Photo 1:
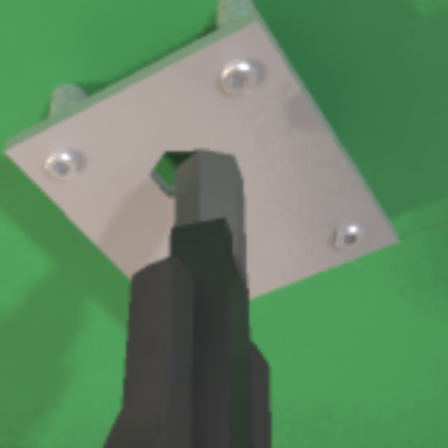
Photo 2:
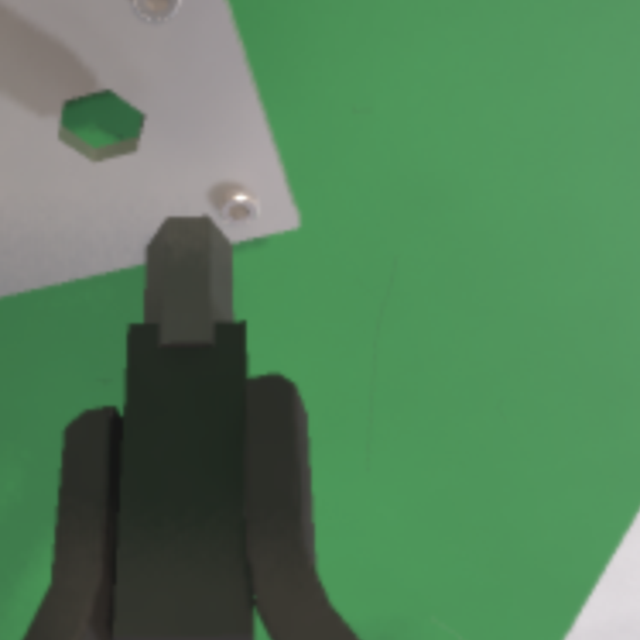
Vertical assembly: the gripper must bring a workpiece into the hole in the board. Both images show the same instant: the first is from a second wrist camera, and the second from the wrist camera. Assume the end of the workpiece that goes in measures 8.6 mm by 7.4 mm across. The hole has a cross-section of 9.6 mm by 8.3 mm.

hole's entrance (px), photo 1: [183, 174]
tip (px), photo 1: [209, 173]
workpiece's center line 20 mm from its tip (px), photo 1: [210, 299]
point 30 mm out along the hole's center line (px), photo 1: [183, 348]
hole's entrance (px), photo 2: [101, 127]
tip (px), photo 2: [189, 242]
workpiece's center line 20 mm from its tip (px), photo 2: [187, 400]
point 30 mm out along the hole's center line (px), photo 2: [86, 355]
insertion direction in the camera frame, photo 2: [0.02, -0.82, 0.58]
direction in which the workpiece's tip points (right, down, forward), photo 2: [0.02, -0.81, 0.59]
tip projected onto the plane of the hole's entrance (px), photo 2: [189, 168]
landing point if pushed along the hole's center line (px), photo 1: [208, 115]
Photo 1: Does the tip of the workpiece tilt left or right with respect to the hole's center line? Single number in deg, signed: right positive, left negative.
1
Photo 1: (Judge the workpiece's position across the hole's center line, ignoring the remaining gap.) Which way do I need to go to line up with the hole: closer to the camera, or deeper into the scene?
Deeper into the scene.
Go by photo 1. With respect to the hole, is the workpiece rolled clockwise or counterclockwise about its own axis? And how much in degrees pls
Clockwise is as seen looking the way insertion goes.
16° clockwise
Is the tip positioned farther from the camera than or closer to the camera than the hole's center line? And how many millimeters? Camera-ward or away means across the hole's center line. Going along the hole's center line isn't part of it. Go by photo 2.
5.0 mm farther
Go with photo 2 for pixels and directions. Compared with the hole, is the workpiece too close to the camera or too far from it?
Too far
